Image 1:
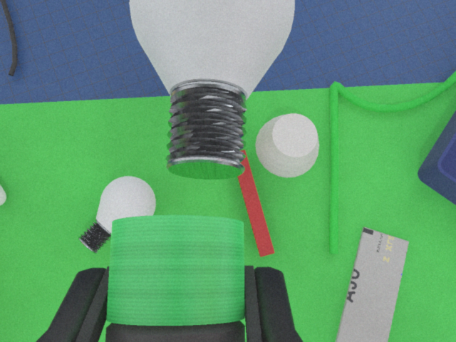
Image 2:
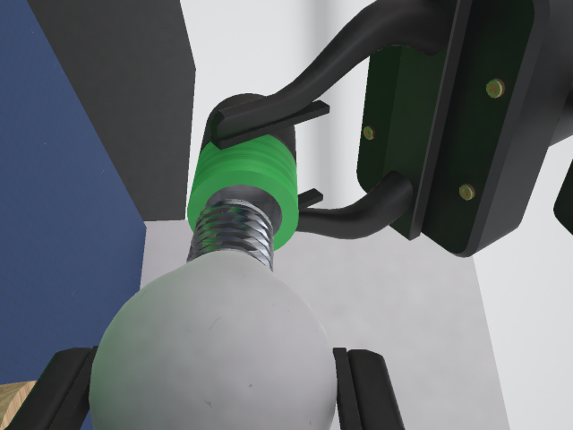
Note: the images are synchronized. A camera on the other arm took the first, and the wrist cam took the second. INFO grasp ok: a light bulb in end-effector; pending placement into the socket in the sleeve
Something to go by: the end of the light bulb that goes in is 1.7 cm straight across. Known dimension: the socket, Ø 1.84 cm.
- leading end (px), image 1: (205, 171)
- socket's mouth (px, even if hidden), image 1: (178, 223)
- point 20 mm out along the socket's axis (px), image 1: (180, 128)
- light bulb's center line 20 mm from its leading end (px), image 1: (209, 83)
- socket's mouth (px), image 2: (242, 216)
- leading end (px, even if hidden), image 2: (234, 229)
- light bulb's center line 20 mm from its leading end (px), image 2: (226, 296)
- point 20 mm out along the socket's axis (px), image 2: (237, 277)
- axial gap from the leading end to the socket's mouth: 10.9 mm
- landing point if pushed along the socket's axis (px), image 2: (237, 198)
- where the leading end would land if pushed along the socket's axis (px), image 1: (204, 224)

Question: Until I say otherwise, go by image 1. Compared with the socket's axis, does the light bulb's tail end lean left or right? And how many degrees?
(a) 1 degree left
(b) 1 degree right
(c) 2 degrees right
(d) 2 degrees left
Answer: c

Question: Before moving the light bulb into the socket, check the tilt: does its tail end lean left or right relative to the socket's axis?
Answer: right

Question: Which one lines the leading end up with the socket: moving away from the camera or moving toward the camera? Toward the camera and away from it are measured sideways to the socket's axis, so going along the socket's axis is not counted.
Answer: toward

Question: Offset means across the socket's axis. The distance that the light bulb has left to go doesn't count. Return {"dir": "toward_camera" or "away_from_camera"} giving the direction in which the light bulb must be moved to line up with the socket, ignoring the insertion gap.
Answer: {"dir": "toward_camera"}
